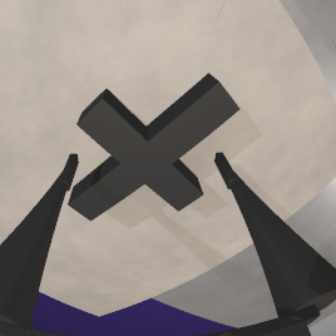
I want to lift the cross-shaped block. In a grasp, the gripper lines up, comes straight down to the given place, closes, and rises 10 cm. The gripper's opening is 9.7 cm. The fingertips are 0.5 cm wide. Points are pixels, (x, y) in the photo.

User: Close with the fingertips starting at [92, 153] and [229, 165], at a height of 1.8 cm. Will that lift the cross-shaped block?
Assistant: Yes.
